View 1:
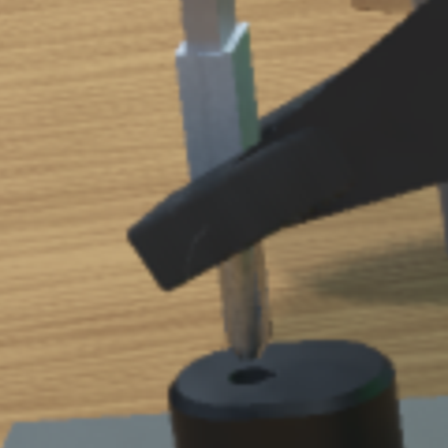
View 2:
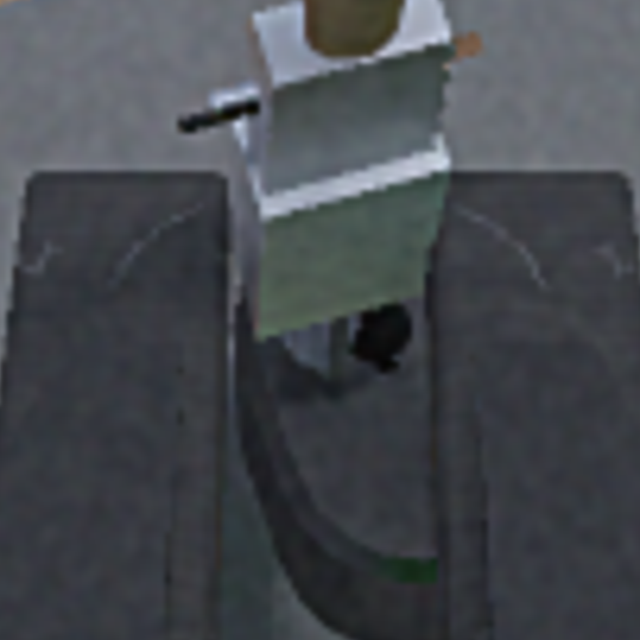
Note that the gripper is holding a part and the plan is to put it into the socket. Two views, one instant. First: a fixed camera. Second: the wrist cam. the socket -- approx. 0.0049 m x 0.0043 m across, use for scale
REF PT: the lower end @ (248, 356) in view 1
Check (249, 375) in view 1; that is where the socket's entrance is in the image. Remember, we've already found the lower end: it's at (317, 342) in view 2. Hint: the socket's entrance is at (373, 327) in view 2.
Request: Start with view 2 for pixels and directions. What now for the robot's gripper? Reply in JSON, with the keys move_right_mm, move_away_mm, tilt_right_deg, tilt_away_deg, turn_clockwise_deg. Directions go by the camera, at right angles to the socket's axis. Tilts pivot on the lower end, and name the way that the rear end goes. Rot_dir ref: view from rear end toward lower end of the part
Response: {"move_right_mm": 3.1, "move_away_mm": 2.3, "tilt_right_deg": -1, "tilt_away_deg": 1, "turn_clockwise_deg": -3}
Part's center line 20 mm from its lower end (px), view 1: (226, 169)
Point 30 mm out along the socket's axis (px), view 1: (209, 97)
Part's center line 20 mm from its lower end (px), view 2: (330, 229)
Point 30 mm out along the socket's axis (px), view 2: (392, 138)
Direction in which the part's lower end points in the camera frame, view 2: [-0.03, 0.45, 0.89]
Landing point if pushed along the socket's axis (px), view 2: (317, 362)
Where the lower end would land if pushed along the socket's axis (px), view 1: (252, 391)

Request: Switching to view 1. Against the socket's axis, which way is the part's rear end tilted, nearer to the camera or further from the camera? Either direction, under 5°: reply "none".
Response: none

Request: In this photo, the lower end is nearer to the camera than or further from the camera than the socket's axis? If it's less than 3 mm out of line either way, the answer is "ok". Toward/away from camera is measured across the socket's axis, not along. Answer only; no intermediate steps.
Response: Nearer
